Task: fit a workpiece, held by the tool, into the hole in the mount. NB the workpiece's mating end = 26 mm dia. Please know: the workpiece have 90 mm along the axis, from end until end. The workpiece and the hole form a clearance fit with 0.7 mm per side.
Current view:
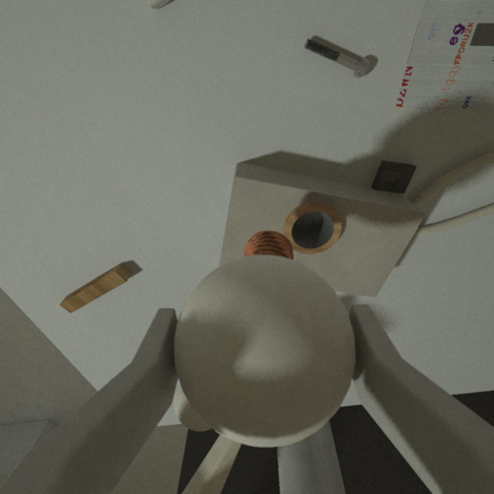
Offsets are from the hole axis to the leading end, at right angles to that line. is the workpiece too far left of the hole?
yes

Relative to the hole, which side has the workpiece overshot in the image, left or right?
Left

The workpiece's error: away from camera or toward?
Toward the camera.

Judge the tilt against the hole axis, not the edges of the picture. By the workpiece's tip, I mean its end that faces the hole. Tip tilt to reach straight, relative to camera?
3° toward the camera.

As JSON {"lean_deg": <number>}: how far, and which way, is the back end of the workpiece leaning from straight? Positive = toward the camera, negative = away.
{"lean_deg": 3}

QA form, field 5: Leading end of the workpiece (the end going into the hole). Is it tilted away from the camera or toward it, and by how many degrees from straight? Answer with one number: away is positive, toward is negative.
3°

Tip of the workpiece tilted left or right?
Right
